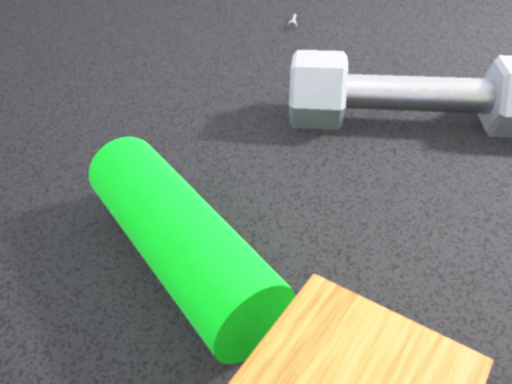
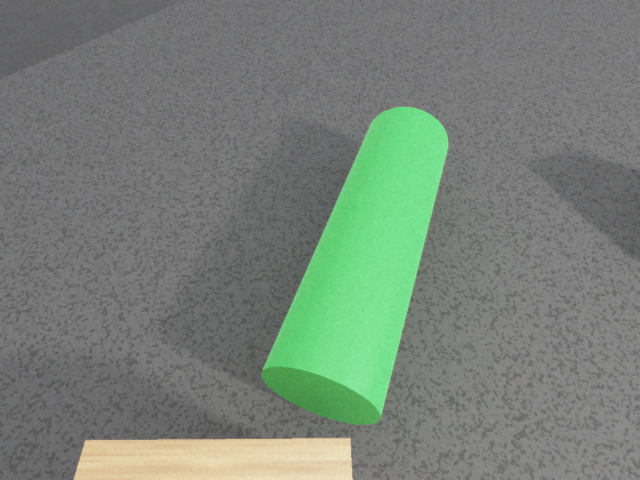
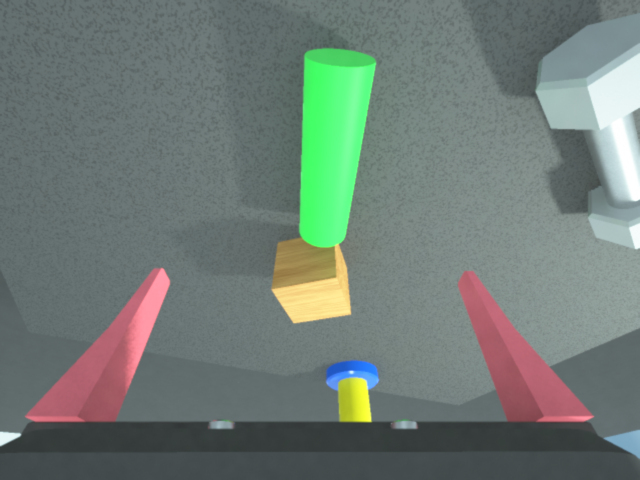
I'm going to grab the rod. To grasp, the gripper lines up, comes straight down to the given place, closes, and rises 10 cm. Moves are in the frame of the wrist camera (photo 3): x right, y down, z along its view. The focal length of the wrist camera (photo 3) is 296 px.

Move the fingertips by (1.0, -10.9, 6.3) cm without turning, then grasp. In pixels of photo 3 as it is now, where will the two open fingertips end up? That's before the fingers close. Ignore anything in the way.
(240, 71) and (426, 74)

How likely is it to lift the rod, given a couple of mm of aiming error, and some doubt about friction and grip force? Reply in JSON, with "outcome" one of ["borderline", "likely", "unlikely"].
{"outcome": "borderline"}

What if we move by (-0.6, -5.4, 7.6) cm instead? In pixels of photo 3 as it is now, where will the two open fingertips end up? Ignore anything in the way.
(220, 172) and (393, 175)

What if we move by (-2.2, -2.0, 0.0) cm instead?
(104, 219) and (399, 222)

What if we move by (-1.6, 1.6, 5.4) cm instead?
(188, 292) and (384, 293)

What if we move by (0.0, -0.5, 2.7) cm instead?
(197, 255) and (433, 257)
